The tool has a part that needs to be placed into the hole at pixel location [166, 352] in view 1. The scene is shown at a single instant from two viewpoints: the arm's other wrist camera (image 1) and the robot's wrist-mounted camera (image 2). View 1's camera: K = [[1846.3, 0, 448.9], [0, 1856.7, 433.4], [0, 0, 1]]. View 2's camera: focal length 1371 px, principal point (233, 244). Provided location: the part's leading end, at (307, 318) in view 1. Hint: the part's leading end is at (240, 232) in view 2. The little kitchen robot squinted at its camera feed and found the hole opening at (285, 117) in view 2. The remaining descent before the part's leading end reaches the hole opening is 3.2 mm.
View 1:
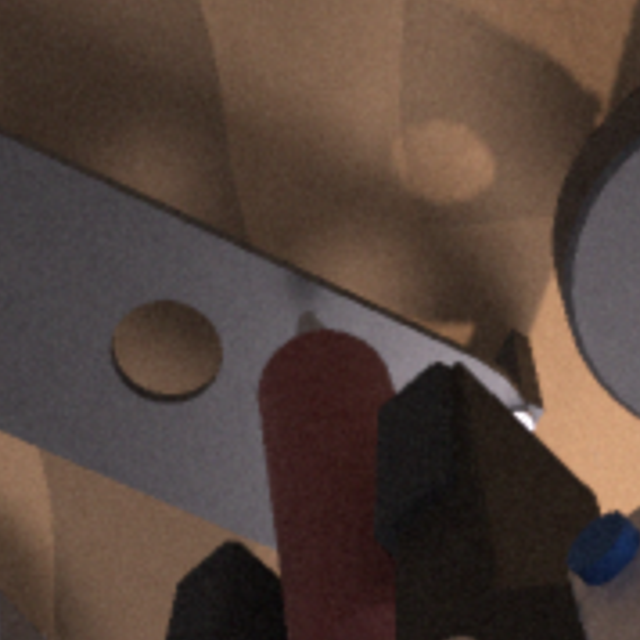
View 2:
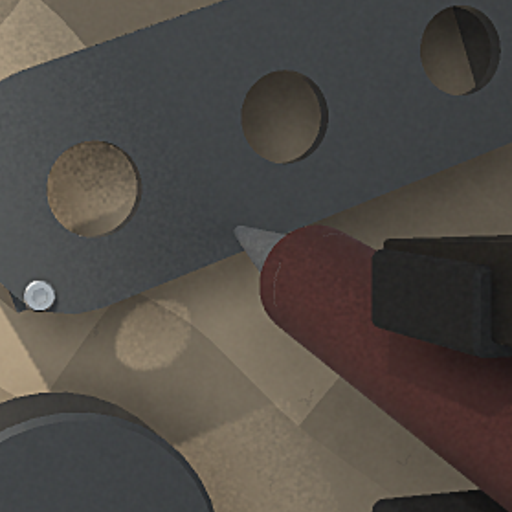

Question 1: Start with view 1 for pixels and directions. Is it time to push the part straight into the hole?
No. Tilt the part's rear end 4° left and 6° to the far side, pivoting on its tip. Move the part 17.2 mm left and 9.3 mm to the far side. Then slide it straight in.

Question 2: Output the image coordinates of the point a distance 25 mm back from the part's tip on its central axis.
(322, 379)

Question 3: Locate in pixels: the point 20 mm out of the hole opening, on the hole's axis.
(150, 416)

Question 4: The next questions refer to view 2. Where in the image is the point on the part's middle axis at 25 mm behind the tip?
(298, 271)

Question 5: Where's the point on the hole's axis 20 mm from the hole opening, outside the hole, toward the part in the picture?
(334, 117)

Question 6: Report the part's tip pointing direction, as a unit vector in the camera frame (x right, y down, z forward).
[-0.32, -0.22, 0.92]

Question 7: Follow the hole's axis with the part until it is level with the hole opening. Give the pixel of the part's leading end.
(233, 230)

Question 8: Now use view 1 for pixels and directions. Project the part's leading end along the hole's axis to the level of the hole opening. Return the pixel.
(308, 309)

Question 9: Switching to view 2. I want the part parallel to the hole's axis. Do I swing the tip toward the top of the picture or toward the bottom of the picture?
Down

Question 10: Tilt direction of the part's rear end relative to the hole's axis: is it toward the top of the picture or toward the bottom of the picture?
Down
